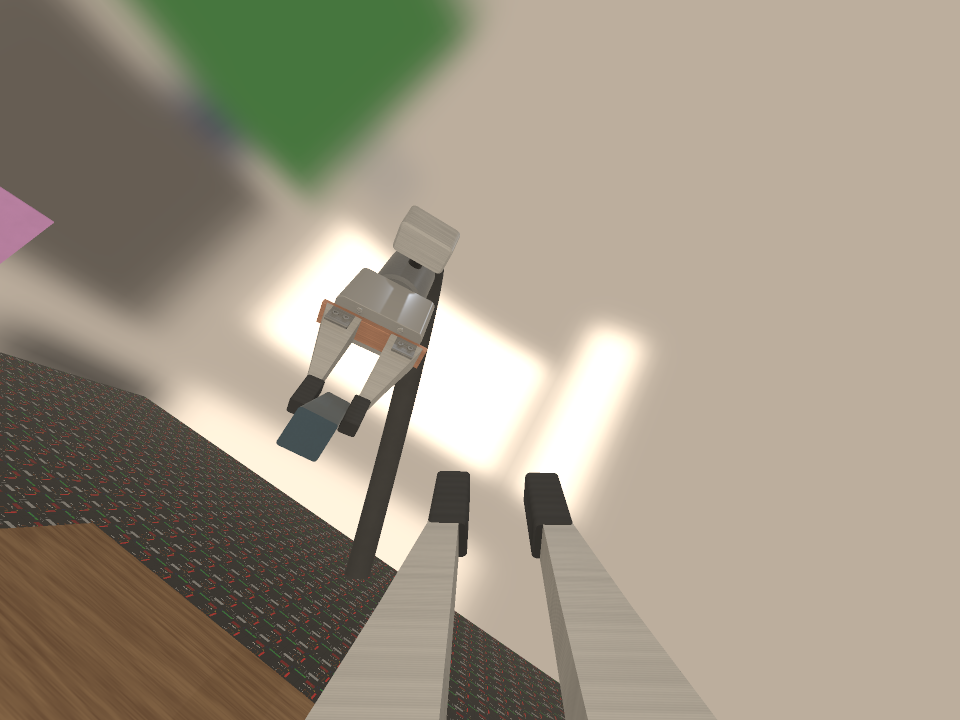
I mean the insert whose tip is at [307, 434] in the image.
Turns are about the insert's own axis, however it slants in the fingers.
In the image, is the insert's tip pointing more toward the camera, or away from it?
Toward
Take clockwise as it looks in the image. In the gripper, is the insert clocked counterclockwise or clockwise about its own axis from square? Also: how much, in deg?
5° clockwise
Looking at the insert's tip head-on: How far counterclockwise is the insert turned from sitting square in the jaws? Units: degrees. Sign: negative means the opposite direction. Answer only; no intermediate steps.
-5
